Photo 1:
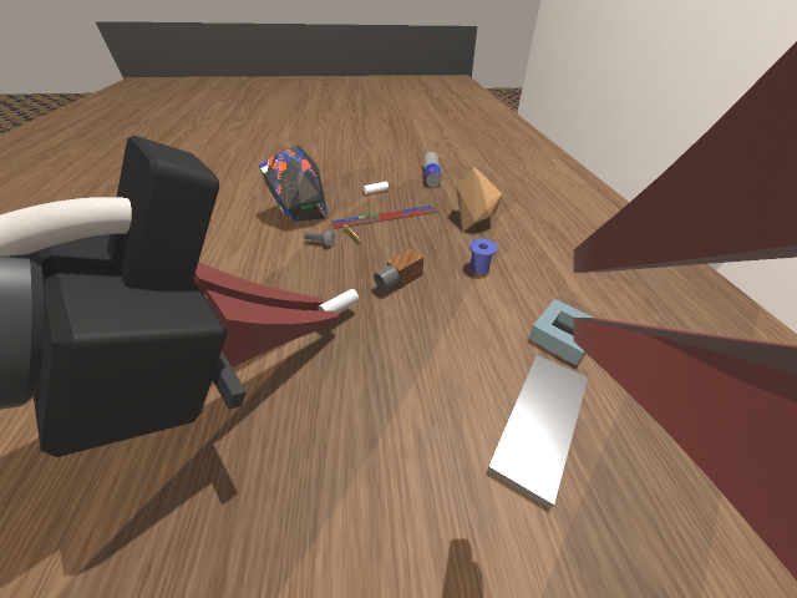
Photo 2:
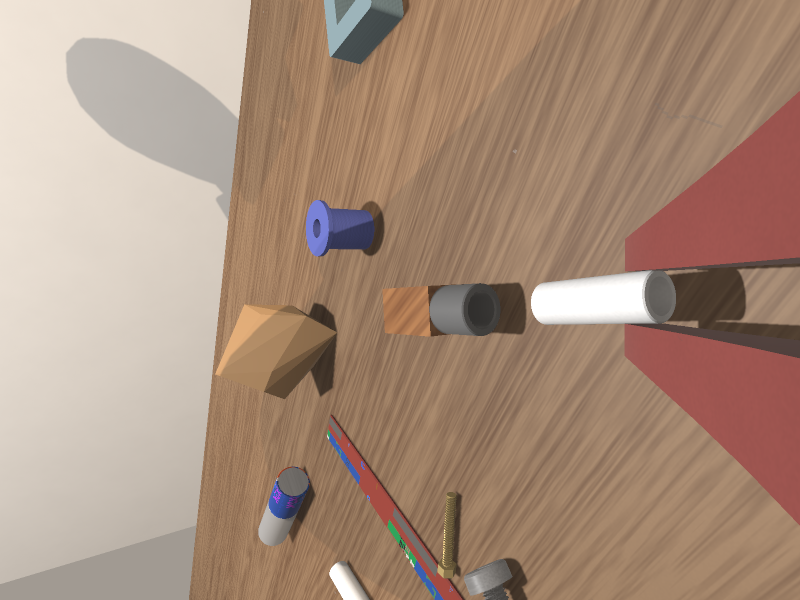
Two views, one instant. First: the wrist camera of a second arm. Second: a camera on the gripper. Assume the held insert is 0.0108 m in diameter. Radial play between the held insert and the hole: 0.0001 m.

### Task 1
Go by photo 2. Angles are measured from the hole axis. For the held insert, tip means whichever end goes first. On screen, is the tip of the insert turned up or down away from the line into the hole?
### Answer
down
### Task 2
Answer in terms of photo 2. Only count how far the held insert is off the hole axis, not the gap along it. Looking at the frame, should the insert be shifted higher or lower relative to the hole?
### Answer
Lower
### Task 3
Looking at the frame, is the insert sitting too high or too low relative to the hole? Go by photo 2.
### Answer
Too high
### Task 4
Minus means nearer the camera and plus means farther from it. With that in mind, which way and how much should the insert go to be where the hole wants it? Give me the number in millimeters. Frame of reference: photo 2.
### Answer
+3.3 mm
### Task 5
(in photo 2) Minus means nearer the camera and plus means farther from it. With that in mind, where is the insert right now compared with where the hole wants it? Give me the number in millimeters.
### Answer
-3.3 mm
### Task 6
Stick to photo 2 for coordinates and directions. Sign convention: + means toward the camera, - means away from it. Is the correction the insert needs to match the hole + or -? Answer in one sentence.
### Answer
The correction is -.
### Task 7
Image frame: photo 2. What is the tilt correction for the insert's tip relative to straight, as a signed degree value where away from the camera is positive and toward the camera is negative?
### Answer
-5°
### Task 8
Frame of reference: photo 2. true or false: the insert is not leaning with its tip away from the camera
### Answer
false
